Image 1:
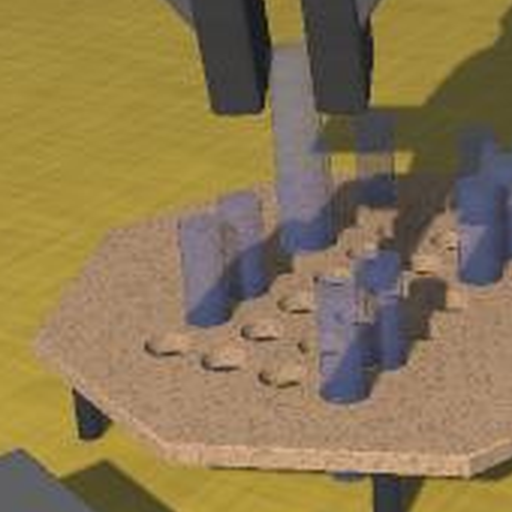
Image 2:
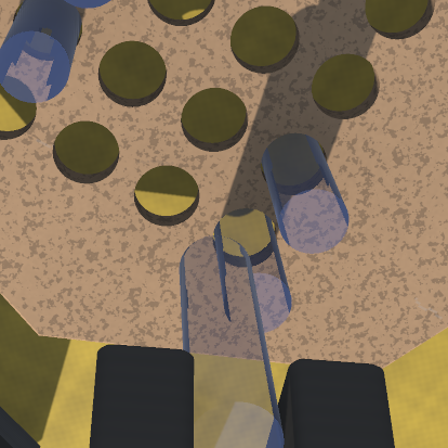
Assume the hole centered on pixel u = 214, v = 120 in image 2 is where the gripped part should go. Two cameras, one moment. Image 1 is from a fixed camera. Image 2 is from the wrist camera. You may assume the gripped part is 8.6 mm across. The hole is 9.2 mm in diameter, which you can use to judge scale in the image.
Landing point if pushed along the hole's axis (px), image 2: (205, 188)
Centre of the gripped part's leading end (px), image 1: (305, 246)
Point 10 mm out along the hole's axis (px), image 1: (319, 295)
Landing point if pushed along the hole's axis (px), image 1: (314, 371)
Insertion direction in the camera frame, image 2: [-0.01, -0.36, 0.93]
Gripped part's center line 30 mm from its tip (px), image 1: (294, 83)
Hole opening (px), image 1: (322, 344)
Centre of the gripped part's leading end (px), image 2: (214, 264)
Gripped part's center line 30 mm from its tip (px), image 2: (231, 405)
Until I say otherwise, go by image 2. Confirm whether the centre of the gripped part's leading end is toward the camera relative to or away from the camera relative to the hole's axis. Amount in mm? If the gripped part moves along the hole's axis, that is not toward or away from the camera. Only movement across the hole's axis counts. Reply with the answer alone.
Away, 9.8 mm
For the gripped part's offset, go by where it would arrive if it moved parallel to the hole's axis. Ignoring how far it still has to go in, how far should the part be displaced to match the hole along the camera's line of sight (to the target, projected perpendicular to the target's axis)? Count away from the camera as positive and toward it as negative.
-9.8 mm
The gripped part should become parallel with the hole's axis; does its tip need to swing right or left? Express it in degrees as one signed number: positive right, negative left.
0
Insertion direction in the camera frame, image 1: [0.06, 0.93, 0.37]
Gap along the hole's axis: 24.5 mm
